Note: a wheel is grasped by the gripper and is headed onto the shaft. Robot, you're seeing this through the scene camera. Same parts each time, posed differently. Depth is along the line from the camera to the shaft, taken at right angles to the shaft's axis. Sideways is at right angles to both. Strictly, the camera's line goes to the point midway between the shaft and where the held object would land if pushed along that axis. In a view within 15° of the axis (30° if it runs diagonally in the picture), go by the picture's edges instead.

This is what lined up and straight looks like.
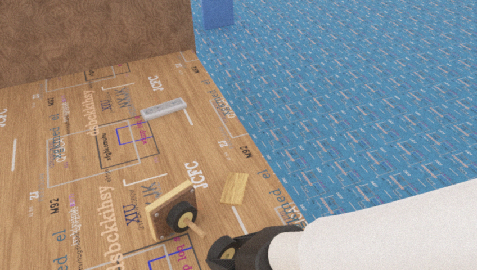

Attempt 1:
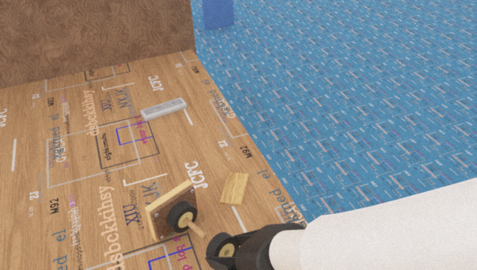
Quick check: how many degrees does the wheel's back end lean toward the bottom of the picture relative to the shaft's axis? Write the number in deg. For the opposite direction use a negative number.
-4

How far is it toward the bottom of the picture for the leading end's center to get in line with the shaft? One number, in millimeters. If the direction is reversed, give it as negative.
1.6

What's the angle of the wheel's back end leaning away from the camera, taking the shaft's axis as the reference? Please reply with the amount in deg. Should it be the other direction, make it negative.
-11
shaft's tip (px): [205, 237]
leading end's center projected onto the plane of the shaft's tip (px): [204, 235]

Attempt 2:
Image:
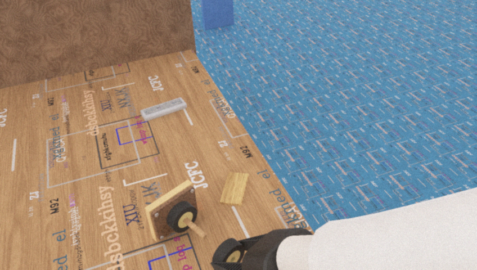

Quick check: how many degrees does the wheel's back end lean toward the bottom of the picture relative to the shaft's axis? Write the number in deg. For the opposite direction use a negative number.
0

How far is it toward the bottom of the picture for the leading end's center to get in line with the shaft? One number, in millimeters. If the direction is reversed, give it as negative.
1.8

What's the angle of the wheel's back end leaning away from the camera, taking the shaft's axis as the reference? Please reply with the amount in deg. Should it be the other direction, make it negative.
0
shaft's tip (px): [205, 237]
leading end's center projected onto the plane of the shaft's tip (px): [205, 235]

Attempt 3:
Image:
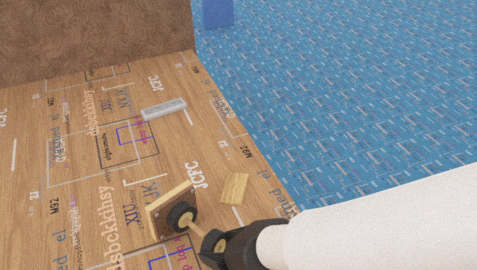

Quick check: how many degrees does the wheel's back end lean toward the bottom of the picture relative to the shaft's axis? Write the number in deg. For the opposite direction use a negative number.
-13

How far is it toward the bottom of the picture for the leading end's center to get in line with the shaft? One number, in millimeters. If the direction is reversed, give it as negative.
-2.4

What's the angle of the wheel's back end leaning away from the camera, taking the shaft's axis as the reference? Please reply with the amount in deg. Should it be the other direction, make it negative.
0
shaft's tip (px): [205, 237]
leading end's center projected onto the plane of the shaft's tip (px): [203, 238]

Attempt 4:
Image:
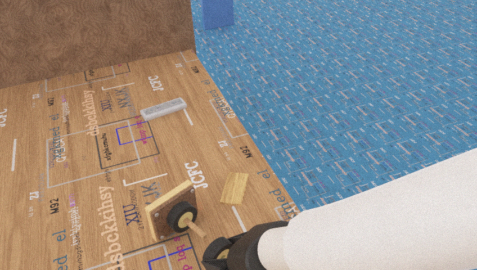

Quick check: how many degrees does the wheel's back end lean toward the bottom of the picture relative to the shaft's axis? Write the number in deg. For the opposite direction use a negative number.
1

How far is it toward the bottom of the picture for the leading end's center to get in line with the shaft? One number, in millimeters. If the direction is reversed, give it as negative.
-4.9

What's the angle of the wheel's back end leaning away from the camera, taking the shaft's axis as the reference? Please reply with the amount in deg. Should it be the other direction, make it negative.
2
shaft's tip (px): [205, 237]
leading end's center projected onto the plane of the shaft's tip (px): [204, 240]

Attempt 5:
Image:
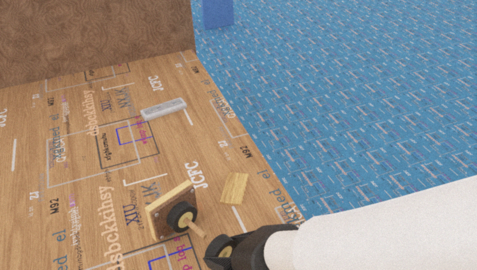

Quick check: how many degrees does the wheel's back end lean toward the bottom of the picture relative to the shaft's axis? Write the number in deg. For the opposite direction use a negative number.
-1

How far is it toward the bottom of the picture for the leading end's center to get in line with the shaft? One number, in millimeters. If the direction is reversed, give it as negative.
-1.0

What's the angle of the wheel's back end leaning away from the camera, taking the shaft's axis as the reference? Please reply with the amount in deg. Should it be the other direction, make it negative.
1
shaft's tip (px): [205, 237]
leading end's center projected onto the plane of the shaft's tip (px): [205, 238]

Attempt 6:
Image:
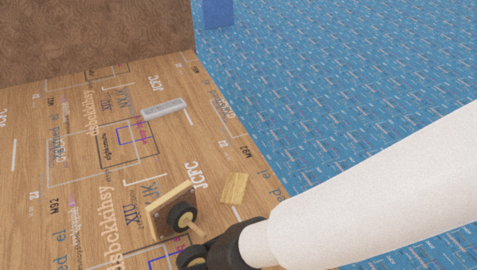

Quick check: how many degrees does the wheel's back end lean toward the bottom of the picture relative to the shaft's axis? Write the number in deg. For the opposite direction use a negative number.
13

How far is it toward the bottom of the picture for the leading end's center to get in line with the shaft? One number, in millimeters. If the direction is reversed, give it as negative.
-32.3

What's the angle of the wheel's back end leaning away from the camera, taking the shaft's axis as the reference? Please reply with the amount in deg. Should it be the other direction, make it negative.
-5
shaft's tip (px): [205, 237]
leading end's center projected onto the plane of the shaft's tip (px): [187, 252]
